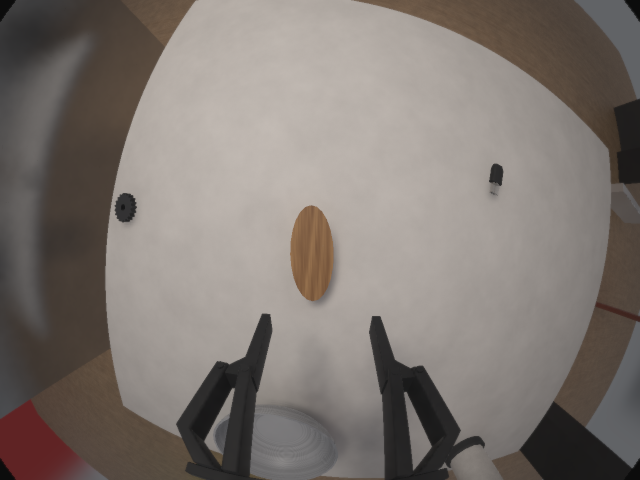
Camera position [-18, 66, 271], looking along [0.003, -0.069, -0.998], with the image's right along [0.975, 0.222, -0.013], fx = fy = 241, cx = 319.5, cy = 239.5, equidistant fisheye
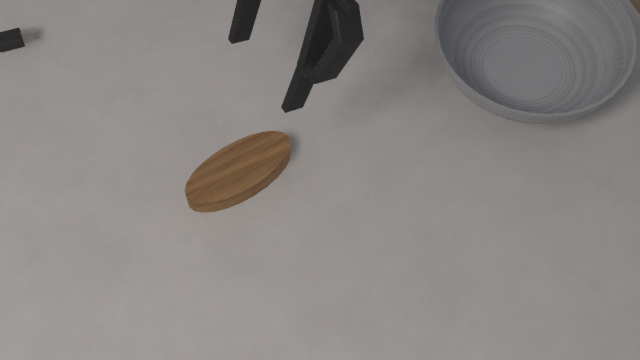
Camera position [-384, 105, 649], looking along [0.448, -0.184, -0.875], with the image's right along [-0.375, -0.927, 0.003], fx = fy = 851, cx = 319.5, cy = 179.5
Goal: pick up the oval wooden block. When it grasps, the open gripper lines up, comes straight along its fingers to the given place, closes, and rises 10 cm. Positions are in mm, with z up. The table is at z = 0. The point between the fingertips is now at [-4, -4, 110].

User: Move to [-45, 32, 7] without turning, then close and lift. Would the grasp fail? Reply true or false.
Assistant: true
